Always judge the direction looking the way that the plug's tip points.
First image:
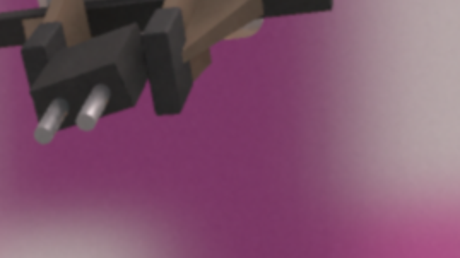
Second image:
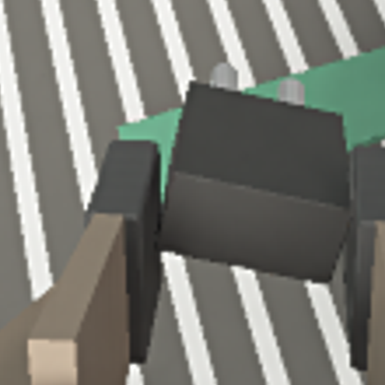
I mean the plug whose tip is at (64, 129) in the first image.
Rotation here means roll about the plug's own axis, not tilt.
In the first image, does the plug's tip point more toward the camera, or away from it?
toward

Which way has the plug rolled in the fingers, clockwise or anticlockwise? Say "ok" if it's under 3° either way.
clockwise

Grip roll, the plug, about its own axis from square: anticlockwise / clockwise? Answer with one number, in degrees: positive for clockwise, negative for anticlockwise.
13

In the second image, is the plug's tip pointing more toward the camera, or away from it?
away
